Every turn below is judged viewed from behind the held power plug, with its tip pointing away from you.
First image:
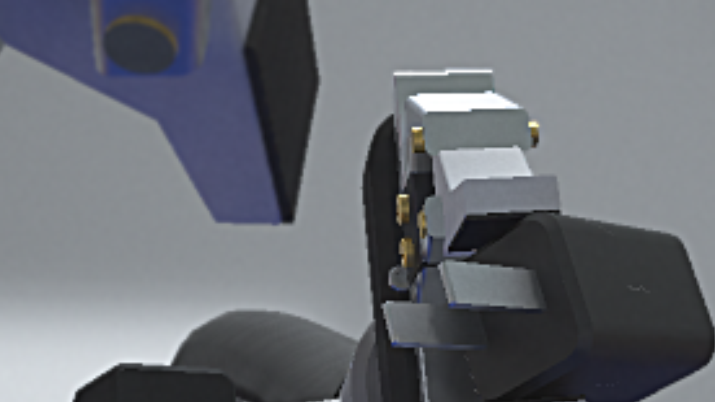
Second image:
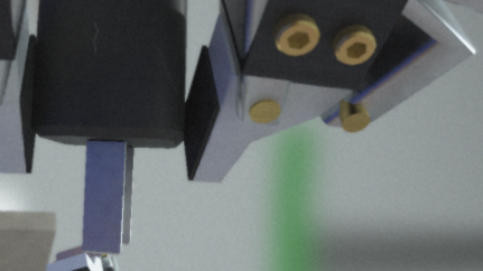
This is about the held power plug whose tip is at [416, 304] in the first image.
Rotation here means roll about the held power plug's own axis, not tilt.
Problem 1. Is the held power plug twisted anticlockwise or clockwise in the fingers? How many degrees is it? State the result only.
13° clockwise
